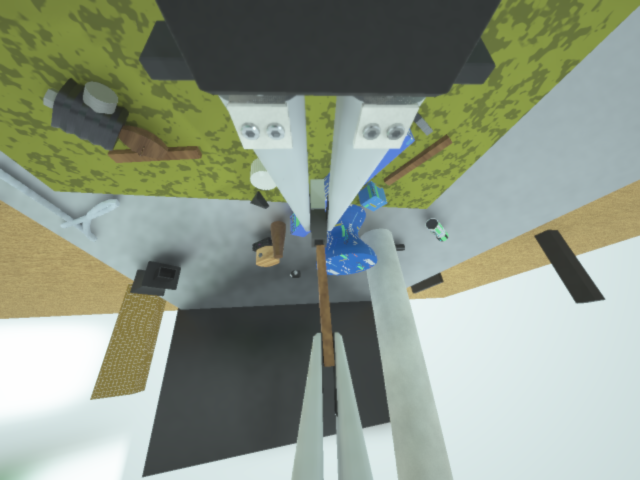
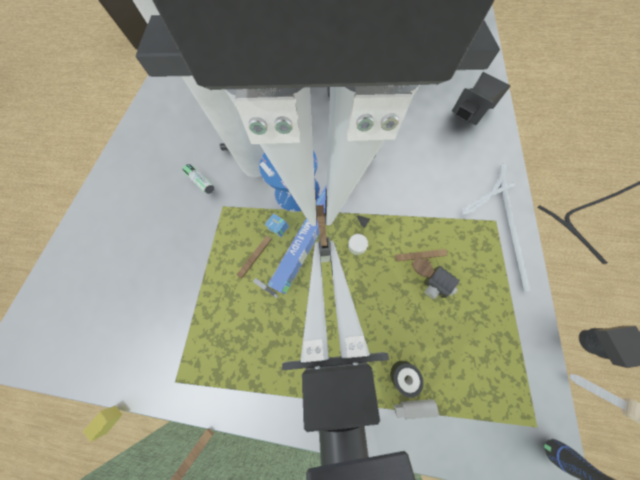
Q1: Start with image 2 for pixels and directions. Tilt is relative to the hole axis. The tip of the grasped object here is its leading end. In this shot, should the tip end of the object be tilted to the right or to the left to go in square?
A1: It should be tilted to the left.
